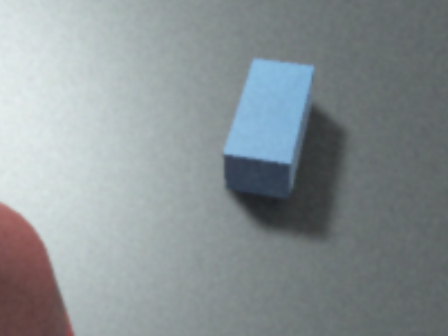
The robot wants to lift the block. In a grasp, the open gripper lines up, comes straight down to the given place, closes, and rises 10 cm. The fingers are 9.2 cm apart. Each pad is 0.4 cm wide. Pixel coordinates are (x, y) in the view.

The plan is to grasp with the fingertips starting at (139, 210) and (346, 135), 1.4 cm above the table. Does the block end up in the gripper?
No.
